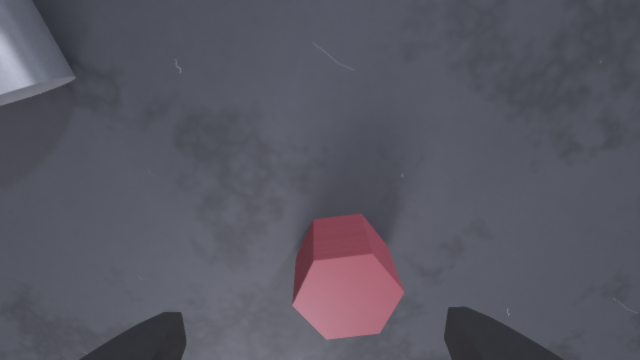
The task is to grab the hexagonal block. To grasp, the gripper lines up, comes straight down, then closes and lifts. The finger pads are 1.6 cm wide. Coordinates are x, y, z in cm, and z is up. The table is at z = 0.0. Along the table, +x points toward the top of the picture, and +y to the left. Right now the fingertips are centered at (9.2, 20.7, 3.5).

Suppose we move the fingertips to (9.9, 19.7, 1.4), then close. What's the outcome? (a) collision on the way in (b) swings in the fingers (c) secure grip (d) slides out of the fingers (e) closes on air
c

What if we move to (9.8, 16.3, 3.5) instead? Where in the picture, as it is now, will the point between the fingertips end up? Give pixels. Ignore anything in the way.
(429, 310)

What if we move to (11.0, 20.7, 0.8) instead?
(315, 248)
